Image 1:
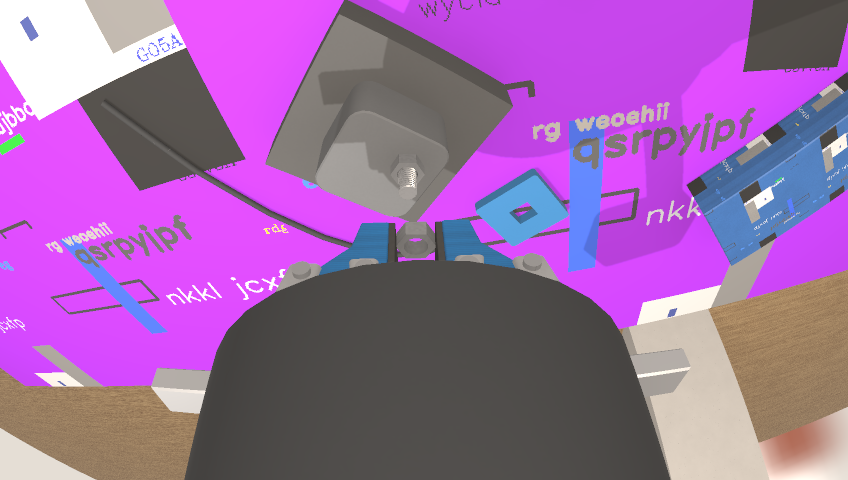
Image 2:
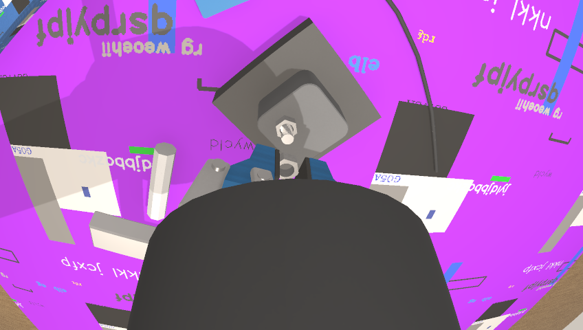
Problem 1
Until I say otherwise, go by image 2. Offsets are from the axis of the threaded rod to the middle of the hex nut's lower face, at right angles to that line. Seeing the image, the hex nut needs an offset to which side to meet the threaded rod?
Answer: The right

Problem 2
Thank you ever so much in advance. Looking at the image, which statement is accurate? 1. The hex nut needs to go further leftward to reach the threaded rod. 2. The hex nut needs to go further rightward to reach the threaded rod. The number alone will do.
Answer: 2

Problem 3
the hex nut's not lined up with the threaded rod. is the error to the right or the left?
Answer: to the left
